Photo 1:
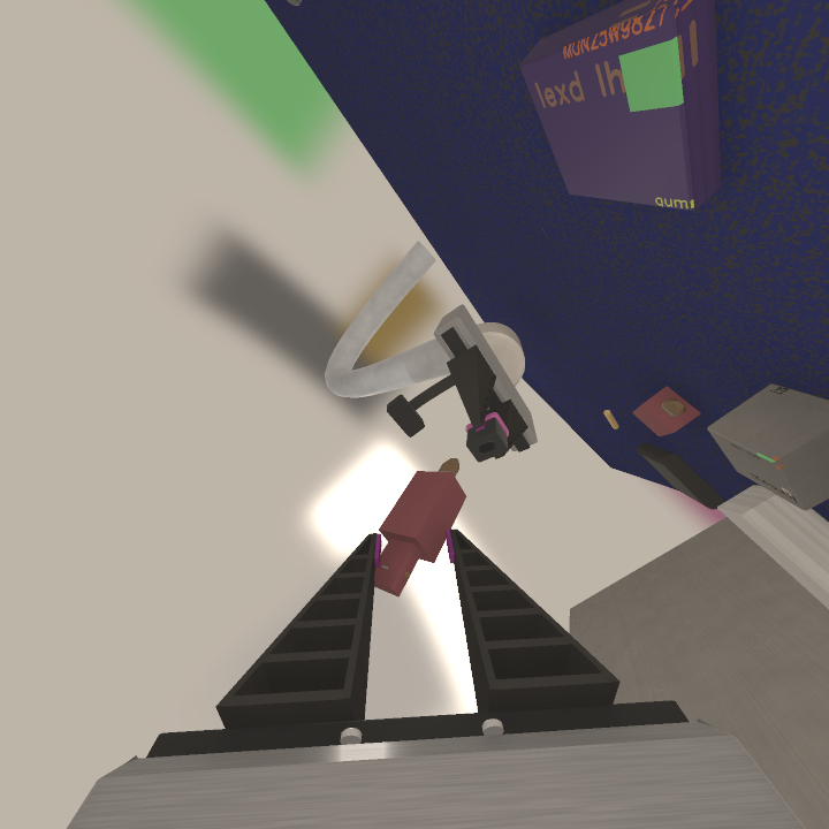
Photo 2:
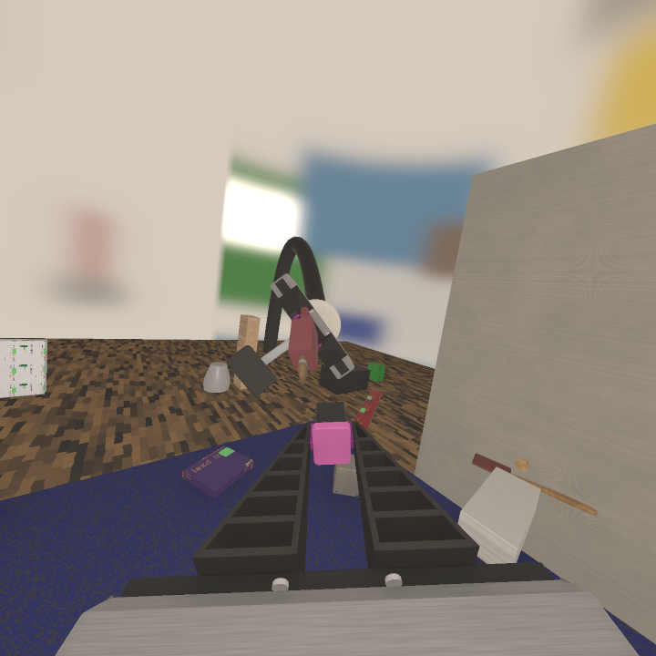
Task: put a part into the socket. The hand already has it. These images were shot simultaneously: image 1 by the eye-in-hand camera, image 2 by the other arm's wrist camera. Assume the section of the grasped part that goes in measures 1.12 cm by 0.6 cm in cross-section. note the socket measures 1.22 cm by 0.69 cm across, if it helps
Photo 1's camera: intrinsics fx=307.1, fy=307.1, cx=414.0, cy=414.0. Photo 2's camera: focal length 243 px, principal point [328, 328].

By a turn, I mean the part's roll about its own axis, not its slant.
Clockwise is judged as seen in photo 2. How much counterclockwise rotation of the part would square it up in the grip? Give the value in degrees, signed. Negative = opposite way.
31
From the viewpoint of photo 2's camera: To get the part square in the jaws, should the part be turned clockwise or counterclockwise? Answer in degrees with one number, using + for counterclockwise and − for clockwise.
31
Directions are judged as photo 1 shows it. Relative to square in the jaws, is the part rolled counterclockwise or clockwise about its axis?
Counterclockwise
